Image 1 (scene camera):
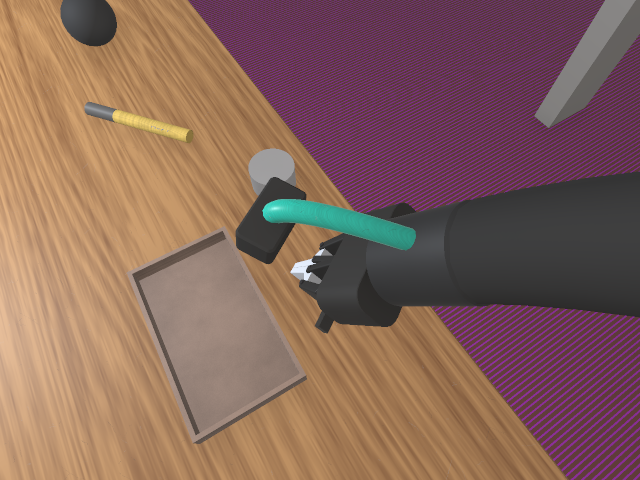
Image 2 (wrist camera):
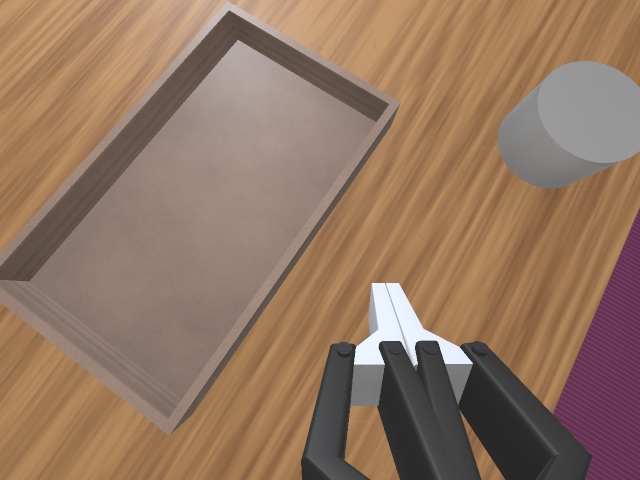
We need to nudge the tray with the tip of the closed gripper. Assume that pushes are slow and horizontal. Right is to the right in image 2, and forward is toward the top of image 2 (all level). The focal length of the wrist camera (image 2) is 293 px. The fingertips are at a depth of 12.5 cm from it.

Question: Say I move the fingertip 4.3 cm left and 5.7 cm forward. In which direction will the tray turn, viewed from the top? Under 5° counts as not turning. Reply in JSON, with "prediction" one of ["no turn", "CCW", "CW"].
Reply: {"prediction": "CCW"}

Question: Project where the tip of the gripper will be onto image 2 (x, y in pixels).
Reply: (283, 175)

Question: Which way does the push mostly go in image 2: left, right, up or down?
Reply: up

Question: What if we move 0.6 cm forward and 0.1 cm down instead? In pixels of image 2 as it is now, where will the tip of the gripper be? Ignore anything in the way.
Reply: (382, 287)
